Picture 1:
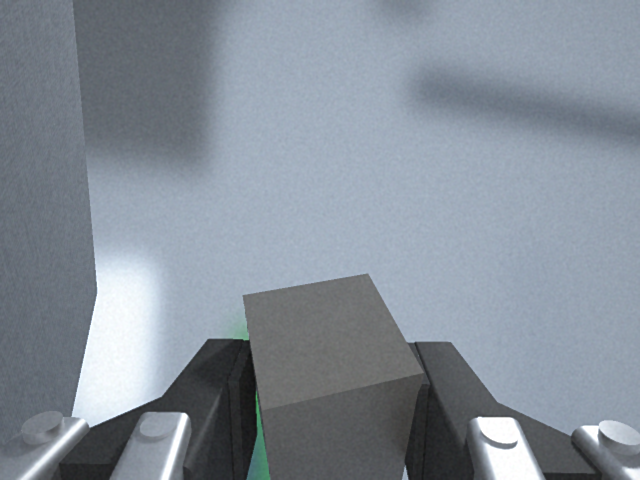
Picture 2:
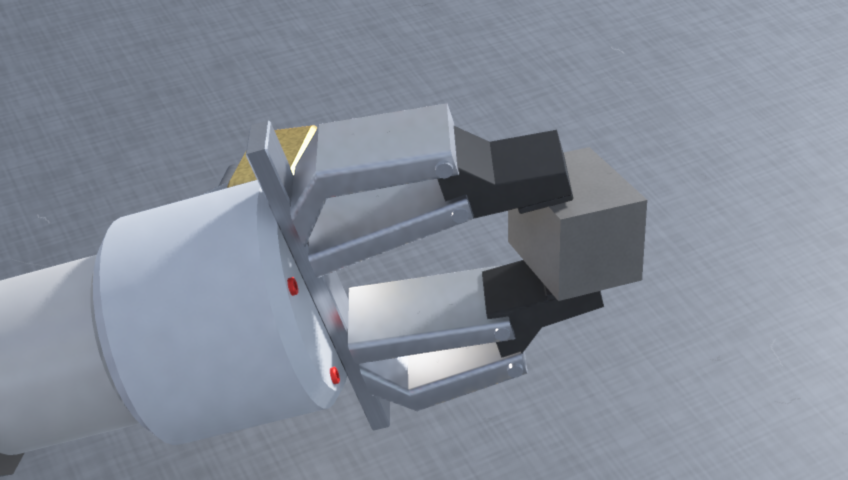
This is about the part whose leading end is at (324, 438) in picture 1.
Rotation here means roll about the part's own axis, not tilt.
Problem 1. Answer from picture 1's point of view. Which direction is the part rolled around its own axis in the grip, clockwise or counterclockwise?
Counterclockwise
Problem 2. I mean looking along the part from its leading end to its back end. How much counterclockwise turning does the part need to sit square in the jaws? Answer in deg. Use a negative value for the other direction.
16
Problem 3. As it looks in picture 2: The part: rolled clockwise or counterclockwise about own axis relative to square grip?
Clockwise
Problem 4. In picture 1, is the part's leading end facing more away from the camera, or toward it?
Away
